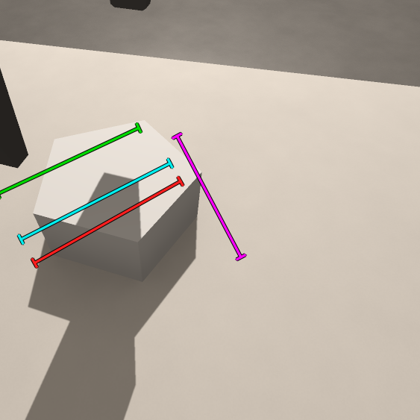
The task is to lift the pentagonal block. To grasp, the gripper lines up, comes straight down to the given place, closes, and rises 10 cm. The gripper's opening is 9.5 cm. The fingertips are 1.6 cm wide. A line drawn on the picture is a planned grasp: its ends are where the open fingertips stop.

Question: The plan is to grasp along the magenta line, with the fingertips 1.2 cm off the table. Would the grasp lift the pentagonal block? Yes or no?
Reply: No
